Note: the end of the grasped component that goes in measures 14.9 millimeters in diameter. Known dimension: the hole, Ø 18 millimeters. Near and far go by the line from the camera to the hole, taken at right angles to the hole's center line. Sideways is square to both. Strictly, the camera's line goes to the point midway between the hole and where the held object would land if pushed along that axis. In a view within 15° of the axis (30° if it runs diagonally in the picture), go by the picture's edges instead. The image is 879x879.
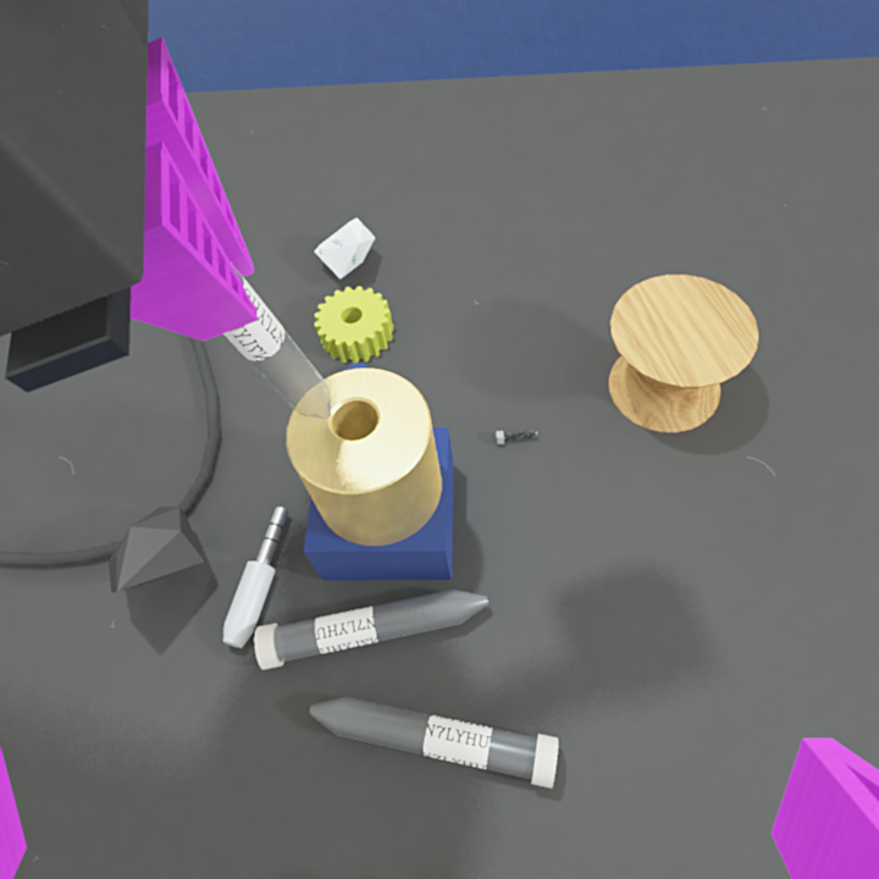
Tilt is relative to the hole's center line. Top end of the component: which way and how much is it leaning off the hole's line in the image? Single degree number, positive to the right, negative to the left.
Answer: -11°
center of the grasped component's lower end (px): (326, 415)
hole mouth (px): (354, 418)
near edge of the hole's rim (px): (361, 437)
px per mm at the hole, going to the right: 2.7
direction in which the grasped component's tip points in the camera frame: [0.27, 0.45, 0.85]
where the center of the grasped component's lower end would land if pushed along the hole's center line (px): (328, 420)
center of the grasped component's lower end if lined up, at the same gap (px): (352, 413)
